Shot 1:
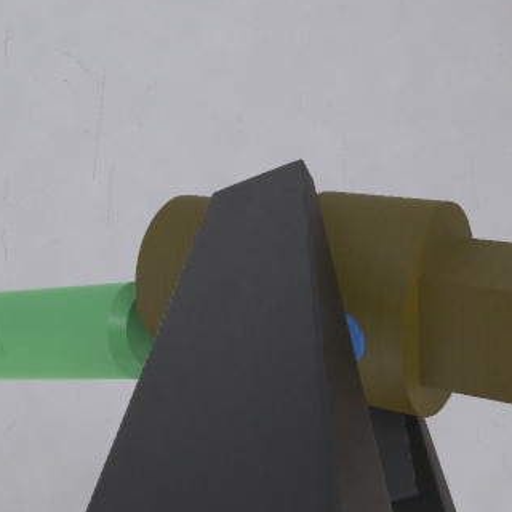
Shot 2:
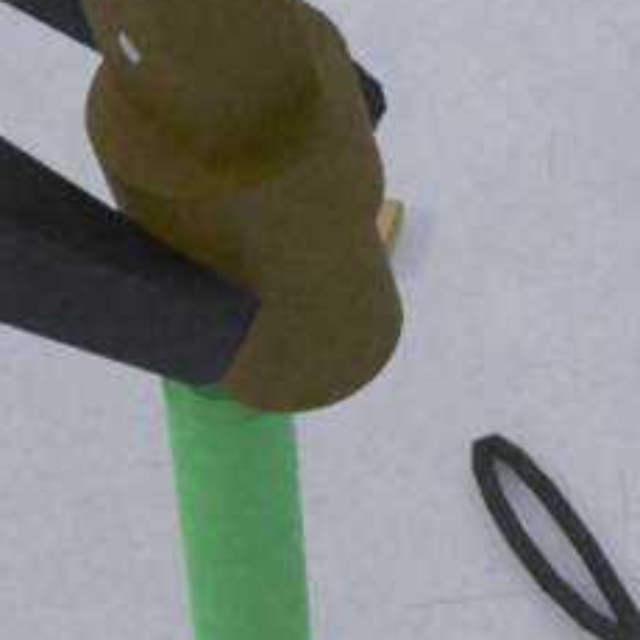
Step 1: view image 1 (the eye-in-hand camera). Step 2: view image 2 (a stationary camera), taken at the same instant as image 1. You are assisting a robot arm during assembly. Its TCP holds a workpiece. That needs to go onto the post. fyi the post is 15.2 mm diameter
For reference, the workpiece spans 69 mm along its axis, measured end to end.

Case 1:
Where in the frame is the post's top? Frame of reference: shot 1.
[148, 329]

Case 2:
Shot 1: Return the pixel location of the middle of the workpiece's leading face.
[179, 270]

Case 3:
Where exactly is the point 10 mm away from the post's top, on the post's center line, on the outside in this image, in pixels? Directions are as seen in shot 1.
[201, 327]

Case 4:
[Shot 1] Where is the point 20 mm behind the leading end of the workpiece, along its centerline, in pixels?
[294, 286]

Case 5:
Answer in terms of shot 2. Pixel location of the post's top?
[225, 365]

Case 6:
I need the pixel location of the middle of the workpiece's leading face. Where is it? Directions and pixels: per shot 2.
[302, 330]

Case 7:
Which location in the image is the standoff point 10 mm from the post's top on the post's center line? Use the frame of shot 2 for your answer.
[219, 305]

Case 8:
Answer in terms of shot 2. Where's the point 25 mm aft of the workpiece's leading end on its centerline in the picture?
[254, 193]

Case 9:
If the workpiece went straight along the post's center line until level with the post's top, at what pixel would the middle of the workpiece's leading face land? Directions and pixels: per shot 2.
[304, 358]

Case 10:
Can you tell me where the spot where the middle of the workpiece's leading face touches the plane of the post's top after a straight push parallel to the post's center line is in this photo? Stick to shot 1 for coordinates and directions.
[155, 272]

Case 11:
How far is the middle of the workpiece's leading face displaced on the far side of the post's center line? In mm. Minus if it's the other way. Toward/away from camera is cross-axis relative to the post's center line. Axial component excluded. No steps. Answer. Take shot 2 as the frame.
0

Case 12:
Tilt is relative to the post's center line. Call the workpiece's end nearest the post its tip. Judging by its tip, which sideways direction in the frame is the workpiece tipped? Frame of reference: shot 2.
Right

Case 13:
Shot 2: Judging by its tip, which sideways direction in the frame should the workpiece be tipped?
Left

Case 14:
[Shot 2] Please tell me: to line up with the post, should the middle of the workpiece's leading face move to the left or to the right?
left

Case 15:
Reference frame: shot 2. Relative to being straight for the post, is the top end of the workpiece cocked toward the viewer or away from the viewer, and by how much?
Toward the viewer, 5.1°

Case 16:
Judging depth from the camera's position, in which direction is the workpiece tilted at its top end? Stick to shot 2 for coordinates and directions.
Toward the camera's position

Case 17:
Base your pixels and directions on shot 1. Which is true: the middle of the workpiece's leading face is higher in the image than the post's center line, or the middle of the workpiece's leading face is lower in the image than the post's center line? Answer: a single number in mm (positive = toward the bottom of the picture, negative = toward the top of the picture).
-9

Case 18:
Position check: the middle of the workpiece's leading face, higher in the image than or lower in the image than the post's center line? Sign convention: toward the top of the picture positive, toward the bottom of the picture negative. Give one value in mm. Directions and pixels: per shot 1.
9
